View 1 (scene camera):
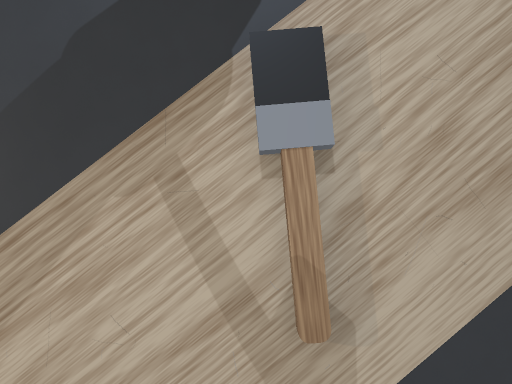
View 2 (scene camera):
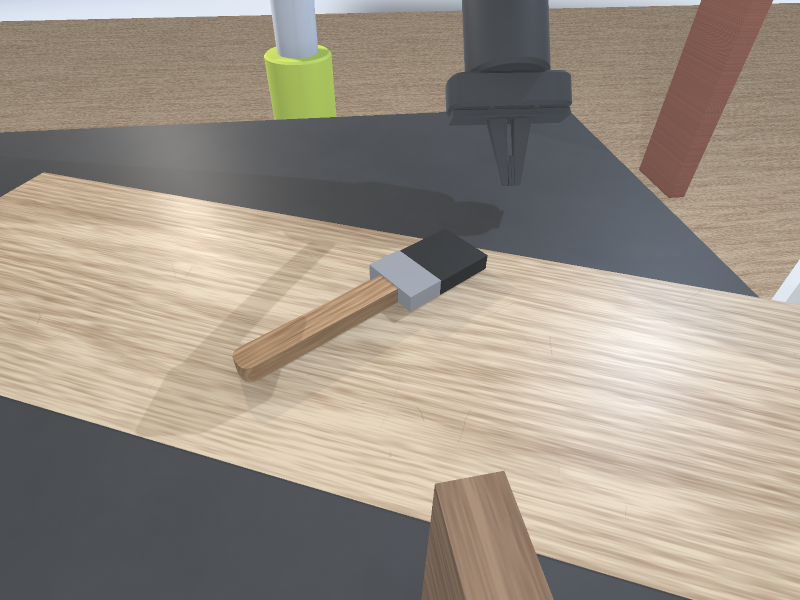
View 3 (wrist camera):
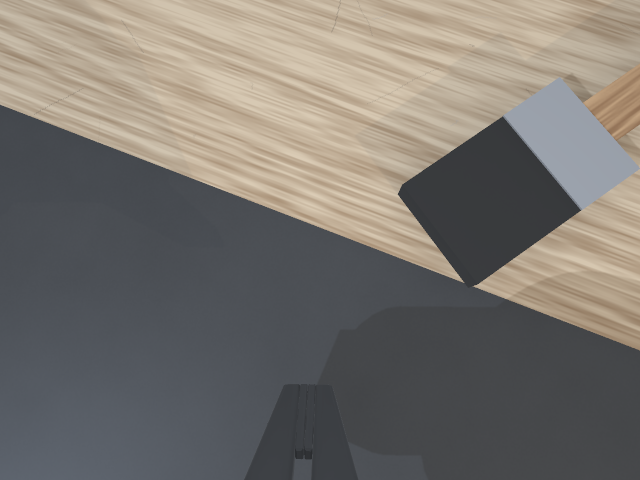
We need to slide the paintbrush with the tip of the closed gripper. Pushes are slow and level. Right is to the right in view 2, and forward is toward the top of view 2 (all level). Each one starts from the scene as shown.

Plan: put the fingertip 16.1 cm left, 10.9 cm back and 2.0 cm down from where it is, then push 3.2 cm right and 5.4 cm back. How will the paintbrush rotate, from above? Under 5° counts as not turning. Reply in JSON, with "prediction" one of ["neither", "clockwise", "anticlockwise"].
{"prediction": "anticlockwise"}

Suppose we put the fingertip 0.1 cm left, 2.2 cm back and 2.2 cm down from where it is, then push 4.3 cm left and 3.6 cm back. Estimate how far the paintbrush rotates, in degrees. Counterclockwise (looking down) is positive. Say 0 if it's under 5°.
0
